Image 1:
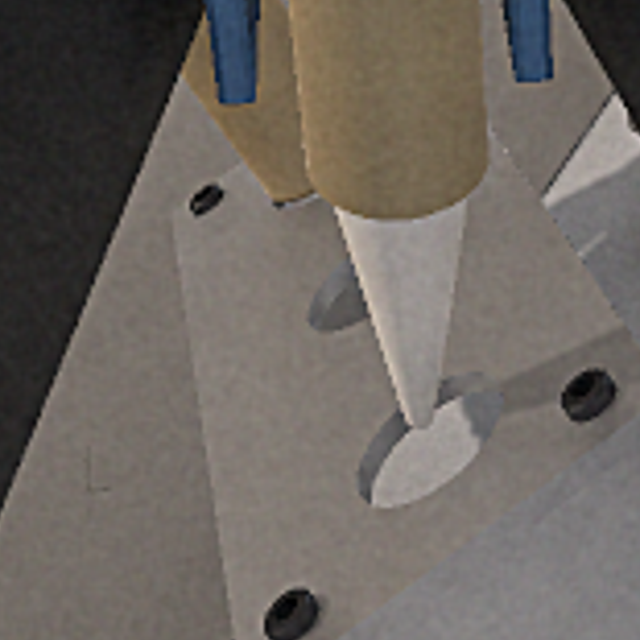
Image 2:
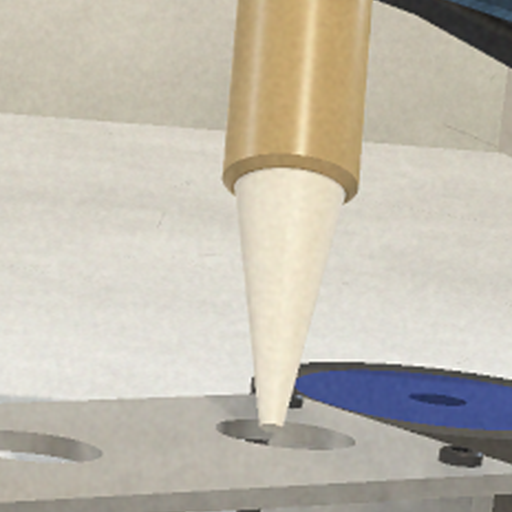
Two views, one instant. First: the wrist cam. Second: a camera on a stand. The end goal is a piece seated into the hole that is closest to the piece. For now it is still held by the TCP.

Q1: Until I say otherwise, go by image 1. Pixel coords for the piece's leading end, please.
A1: (420, 418)

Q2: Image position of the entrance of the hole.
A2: (429, 437)

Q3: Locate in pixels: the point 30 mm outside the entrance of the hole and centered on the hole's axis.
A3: (227, 161)

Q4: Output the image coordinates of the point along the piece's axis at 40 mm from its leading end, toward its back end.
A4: (386, 33)

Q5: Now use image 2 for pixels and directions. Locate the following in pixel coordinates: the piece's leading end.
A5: (270, 427)

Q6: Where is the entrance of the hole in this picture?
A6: (285, 434)

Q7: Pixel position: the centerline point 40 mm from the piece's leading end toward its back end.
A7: (298, 82)

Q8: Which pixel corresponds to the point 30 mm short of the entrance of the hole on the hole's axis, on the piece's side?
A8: (317, 149)

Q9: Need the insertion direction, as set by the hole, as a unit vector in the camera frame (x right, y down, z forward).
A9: [-0.12, 0.98, 0.18]

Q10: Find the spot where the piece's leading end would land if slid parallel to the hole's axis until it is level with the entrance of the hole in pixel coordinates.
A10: (270, 435)

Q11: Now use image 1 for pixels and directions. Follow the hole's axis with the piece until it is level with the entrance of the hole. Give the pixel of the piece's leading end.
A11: (425, 425)

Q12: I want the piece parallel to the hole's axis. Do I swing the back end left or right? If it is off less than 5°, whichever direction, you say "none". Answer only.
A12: left

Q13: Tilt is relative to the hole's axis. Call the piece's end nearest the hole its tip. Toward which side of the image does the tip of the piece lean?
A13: Left

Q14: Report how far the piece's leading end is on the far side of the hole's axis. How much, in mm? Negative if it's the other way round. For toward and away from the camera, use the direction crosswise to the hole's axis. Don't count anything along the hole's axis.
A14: +2.0

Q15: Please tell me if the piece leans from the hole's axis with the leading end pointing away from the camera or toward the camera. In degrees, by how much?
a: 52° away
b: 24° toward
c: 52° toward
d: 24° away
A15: d

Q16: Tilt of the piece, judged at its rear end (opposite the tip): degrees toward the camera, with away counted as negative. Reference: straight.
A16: 24°

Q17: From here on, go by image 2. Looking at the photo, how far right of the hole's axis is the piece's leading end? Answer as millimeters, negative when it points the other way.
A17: -1.6

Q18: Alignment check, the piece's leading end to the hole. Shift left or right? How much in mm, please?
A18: right, 1.6 mm
